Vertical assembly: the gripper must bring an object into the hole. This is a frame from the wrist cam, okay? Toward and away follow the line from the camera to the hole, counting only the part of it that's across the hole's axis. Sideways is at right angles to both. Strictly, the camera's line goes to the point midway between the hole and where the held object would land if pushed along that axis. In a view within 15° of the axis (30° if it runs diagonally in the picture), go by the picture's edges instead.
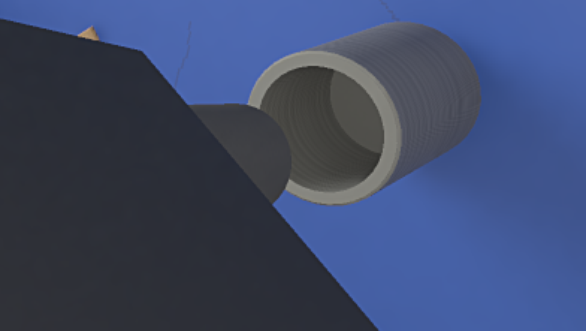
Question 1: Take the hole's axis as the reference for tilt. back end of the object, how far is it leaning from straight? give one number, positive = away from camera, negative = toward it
-8°
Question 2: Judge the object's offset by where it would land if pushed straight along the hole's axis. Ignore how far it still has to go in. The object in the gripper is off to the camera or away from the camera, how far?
Away from the camera, 2.2 mm.
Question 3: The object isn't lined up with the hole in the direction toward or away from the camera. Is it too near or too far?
Too far
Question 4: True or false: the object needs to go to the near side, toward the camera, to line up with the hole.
True
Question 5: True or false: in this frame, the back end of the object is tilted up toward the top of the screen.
True
